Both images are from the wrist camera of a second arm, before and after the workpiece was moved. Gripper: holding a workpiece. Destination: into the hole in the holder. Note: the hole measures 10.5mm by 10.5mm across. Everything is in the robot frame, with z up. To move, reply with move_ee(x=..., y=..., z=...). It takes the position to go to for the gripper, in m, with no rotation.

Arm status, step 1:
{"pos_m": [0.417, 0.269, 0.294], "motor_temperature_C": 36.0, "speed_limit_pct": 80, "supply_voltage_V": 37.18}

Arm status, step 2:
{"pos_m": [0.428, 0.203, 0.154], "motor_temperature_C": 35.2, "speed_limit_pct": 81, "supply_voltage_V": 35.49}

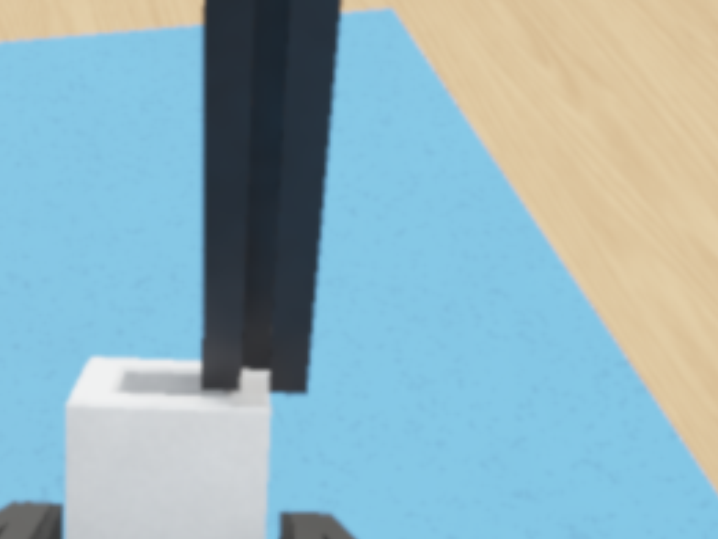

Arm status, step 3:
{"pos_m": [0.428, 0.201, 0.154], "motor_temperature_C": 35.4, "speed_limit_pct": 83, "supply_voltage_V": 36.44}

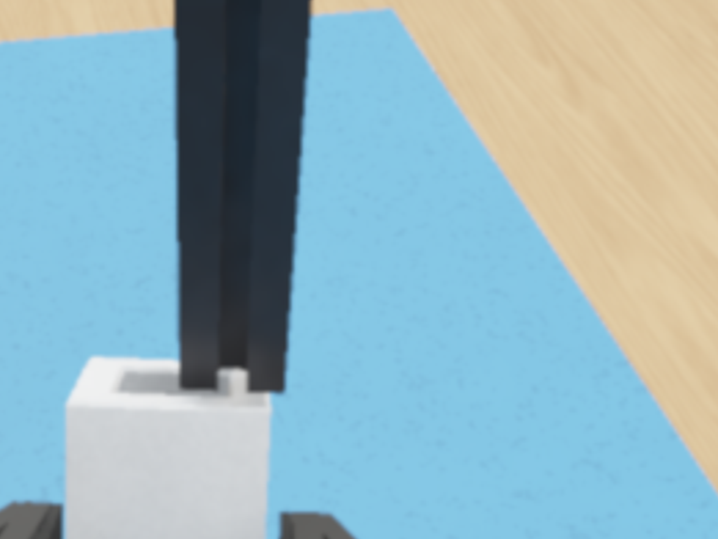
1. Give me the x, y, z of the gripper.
[0.428, 0.201, 0.154]
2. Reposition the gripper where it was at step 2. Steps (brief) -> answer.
Now at [0.428, 0.201, 0.154]
Move by [0.000, 0.002, 0.000]
x: 0.428 + 0.000 = 0.428
y: 0.201 + 0.002 = 0.203
z: 0.154 + 0.000 = 0.154
=> move_ee(x=0.428, y=0.203, z=0.154)
